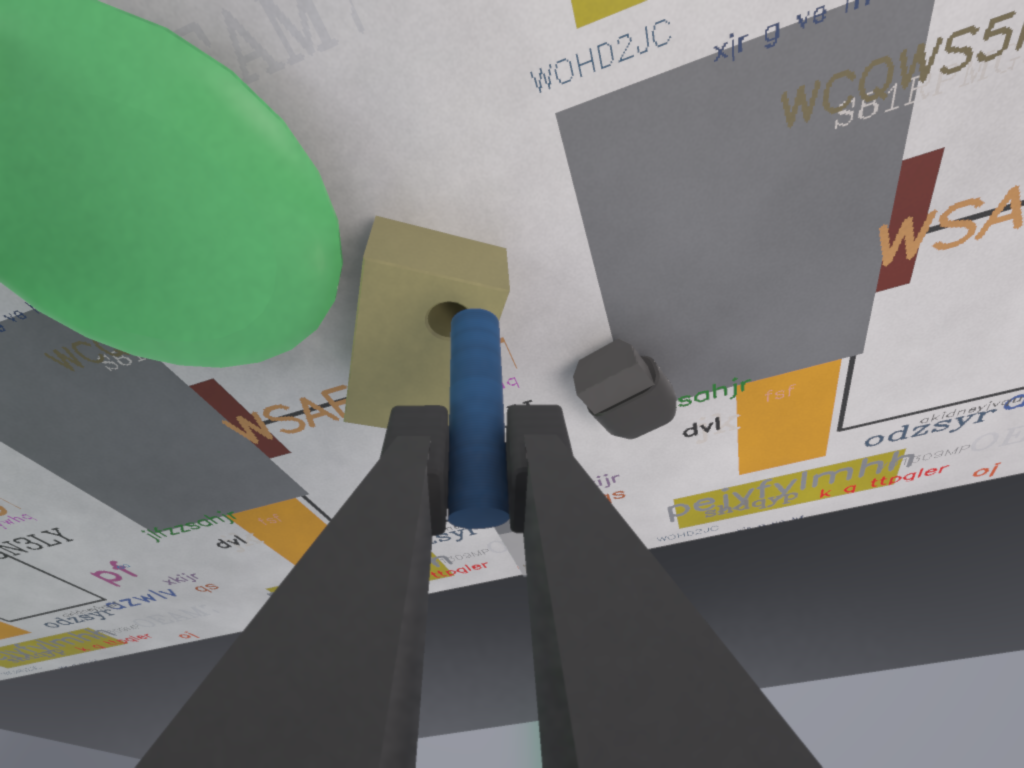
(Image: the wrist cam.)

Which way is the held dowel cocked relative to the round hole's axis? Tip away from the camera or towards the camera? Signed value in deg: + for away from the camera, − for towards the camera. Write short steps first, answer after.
Tip at (475, 324)
30 mm back along its center line: (477, 451)
If it were straight, that would be at (475, 432)
The difference has a component of 21.5 px away from the camera
At about 3.66 px/mm, that's 21.5 / 3.66 = 5.9 mm
Its tail end leans asin(5.9 / 30) = 11° that way, so its tip points towards the camera
So: -11
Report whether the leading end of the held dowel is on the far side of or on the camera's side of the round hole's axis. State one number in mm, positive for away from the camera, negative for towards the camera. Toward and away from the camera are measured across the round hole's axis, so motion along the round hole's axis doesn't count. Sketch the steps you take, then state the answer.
Tip at (475, 324), round hole at (450, 321)
Gap along the axis ≈ 13.9 mm
Pushed straight in, it lands at (475, 288)
Its miss has a component of 34.5 px towards the camera
Scale that way ≈ 3.46 px/mm
Offset = 34.5 / 3.46 = 10.0 mm
So: -10.0
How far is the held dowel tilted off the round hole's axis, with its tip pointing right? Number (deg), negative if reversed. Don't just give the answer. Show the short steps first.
Tip at (475, 324)
30 mm back along its center line: (477, 451)
If it were straight, that would be at (475, 432)
The difference has a component of 3.6 px right
At about 5.72 px/mm, that's 3.6 / 5.72 = 0.6 mm
Its tail end leans asin(0.6 / 30) = 1° that way, so its tip points left
So: -1
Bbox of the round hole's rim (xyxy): [427, 303, 472, 338]
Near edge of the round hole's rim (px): (450, 303)
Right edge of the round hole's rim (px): (472, 322)
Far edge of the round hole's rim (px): (449, 338)
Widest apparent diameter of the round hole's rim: 45 px
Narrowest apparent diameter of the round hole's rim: 35 px
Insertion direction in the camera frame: [-0.05, -0.70, 0.72]
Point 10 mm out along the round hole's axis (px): (448, 348)
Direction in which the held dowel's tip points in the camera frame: [-0.05, -0.82, 0.56]
